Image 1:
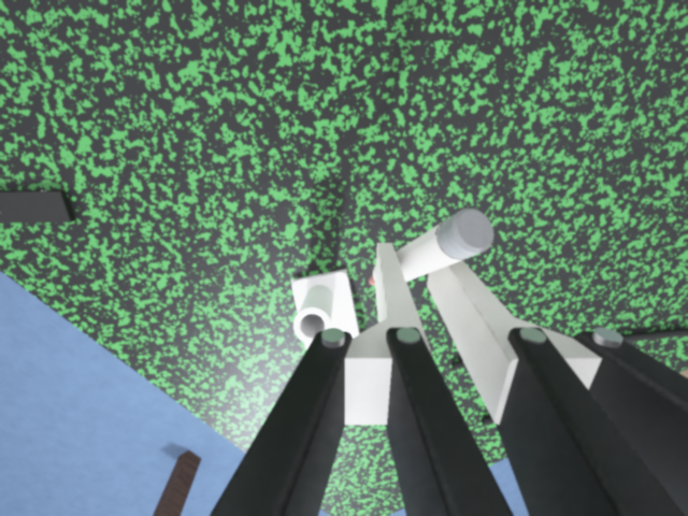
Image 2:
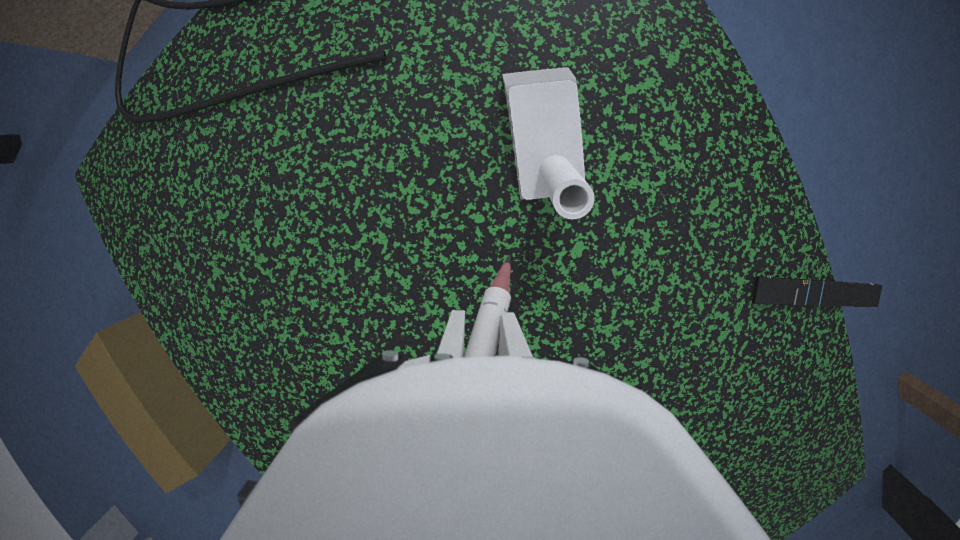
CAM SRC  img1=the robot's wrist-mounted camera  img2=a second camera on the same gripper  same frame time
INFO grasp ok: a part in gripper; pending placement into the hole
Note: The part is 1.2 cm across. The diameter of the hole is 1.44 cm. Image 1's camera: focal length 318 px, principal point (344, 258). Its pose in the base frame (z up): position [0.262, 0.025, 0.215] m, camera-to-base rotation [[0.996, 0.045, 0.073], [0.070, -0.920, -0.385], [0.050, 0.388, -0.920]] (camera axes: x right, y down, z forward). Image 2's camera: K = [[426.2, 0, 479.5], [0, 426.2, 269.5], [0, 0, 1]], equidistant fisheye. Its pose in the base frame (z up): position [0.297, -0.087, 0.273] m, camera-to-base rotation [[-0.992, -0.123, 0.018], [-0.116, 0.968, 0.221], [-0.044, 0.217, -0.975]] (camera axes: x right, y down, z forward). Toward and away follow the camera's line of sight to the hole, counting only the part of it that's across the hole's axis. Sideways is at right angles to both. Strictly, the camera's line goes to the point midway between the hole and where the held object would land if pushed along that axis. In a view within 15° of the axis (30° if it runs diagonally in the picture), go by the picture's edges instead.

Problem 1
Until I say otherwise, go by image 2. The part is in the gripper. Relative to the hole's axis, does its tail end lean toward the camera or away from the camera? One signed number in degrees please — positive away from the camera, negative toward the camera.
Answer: +15
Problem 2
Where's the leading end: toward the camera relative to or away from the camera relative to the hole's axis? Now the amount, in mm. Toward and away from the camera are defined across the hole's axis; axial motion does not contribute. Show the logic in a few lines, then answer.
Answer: Image 2: leading end at (509, 255), hole at (573, 199)
Image 1: leading end at (368, 283), hole at (312, 325)
Let g be the gap along the axis, d the offset away from image 2's camera, and s the offset to the right in image 2
s ≈ -38.8 mm
In image 2 it looks 6.2 mm out along the axis: 0.36 g + 0.9 d + 0.24 s = 6.2
In image 1 it looks -28.0 mm out along the axis: 0.36 g - 0.72 d + 0.59 s = -28.0
Solving: g = 11.3 mm, d = 12.7 mm
Final answer: away, 12.7 mm
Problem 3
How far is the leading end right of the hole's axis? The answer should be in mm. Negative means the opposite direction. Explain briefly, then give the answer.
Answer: Leading end at (509, 255), hole at (573, 199)
Gap along the axis ≈ 10.9 mm
Pushed straight in, it lands at (508, 246)
Its miss has a component of 77.4 px left
Scale that way ≈ 1.99 px/mm
Offset = 77.4 / 1.99 = 38.9 mm
Final answer: -38.9
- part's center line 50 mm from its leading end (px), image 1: (409, 262)
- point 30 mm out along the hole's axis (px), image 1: (306, 348)
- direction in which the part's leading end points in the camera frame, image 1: [-0.23, 0.23, 0.95]
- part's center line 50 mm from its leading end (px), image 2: (484, 340)
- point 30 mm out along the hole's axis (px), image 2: (587, 220)
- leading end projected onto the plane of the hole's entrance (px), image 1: (366, 278)
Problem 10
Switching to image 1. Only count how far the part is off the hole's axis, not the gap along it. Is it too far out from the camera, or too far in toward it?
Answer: Too far in toward the camera, 28.6 mm.
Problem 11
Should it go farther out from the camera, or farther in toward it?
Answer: Farther out from the camera, 28.6 mm.
